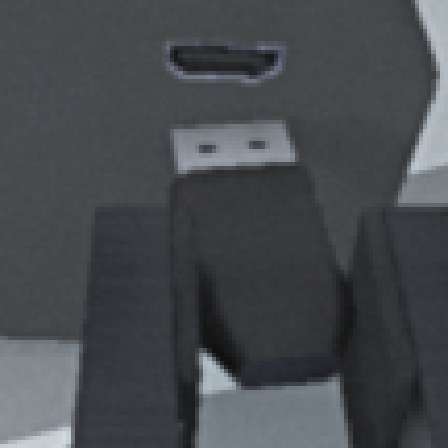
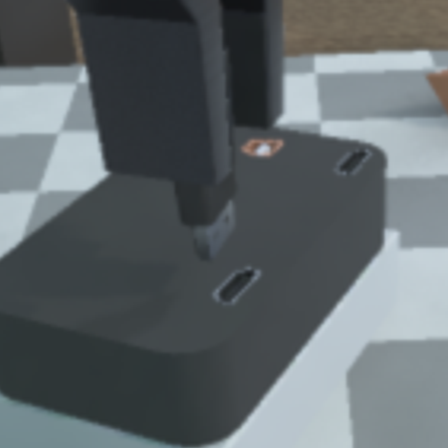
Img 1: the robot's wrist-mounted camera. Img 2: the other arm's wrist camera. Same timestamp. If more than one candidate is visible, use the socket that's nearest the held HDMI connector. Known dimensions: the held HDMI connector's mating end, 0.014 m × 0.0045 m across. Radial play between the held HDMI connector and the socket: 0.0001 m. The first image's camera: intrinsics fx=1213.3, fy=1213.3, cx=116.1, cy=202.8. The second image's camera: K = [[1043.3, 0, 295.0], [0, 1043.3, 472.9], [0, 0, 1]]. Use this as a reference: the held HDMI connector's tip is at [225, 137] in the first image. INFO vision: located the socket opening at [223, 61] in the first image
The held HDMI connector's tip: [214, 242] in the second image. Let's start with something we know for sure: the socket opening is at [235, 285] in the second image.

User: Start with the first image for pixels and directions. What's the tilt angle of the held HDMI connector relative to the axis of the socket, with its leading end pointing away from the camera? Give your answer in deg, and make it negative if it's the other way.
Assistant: -1
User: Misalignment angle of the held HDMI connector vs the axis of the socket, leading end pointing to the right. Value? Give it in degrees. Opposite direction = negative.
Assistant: -5
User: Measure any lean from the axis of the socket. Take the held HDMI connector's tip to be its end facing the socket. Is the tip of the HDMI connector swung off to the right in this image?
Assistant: No.
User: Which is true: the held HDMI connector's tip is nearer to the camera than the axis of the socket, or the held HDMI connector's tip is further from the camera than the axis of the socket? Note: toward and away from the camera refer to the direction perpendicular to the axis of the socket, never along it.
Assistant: Further
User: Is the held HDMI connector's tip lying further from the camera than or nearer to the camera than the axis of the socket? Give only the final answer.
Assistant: Further
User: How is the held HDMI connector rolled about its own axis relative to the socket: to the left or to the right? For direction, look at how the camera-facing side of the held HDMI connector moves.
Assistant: Left
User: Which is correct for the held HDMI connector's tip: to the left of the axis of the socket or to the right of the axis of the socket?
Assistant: Left
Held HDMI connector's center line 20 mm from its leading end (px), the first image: [256, 254]
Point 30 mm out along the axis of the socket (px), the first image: [247, 228]
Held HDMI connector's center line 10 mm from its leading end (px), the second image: [208, 202]
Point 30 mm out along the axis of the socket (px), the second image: [225, 156]
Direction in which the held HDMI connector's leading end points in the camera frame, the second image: [0.07, 0.69, 0.72]
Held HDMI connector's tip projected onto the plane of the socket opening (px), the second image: [217, 281]
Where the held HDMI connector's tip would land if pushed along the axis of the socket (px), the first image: [218, 88]
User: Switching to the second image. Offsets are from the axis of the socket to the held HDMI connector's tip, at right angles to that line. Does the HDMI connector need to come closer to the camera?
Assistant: Yes.
